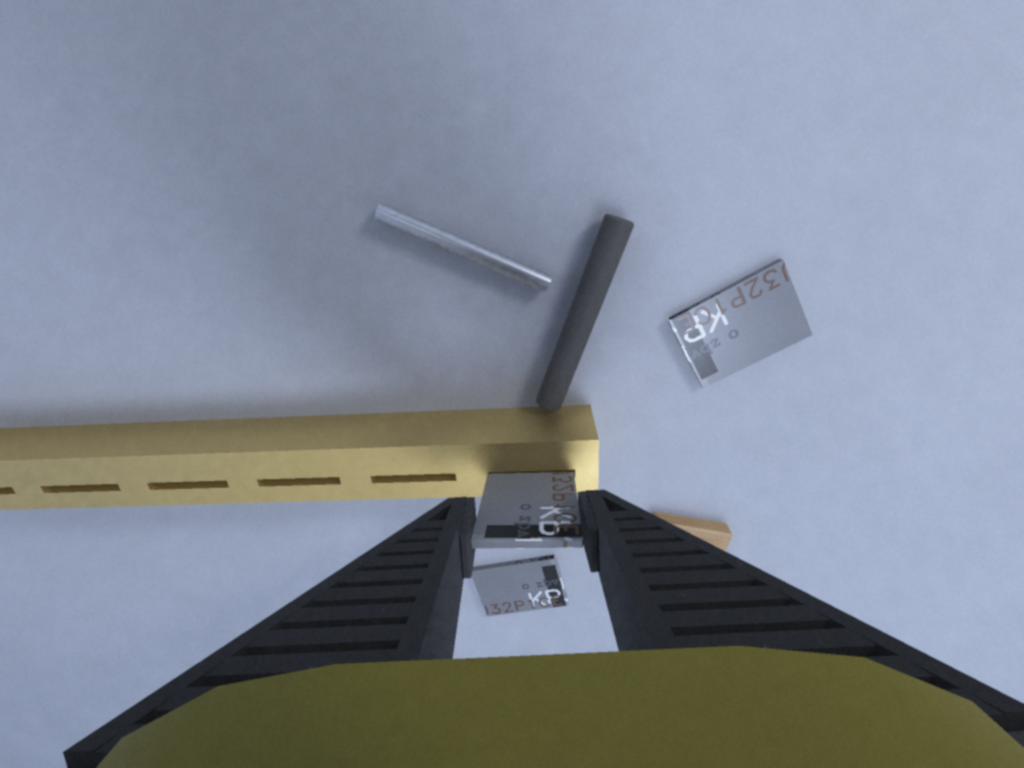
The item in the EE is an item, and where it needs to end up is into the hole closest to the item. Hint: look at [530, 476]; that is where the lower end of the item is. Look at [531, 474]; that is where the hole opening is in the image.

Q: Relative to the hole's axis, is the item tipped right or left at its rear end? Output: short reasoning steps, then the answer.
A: Leading end at [530, 476]
30 mm back along its center line: [526, 539]
If it were straight, that would be at [530, 557]
The difference has a component of 3.6 px left
At about 4.54 px/mm, that's 3.6 / 4.54 = 0.8 mm
Its rear end leans asin(0.8 / 30) = 2° that way, so its leading end points right
Answer: left
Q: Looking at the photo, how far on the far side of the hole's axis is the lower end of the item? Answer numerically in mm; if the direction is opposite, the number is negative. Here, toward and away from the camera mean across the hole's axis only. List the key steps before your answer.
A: Leading end at [530, 476], hole at [531, 474]
Gap along the axis ≈ 0.5 mm
Pushed straight in, it lands at [530, 474]
Its miss has a component of 0.2 px away from the camera
Scale that way ≈ 2.95 px/mm
Offset = 0.2 / 2.95 = 0.1 mm
Answer: +0.1
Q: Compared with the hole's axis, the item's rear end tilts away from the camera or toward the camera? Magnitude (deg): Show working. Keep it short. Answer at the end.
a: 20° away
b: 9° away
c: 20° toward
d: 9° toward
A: If it were straight, the item would be seen about 36° from end-on
It's seen about 27° from end-on
Its rear end leans 36 - 27 = 9° toward the camera, so its leading end points away from the camera
Answer: d
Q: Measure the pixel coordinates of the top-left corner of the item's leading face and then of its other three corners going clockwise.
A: [487, 473], [574, 471], [574, 478], [488, 480]
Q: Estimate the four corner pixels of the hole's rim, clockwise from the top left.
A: [487, 472], [575, 469], [575, 477], [488, 479]
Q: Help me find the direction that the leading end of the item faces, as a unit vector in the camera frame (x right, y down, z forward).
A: [0.07, -0.27, 0.96]
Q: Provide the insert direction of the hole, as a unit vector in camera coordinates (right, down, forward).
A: [0.04, -0.43, 0.90]
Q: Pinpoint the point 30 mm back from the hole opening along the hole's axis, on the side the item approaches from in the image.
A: [531, 555]
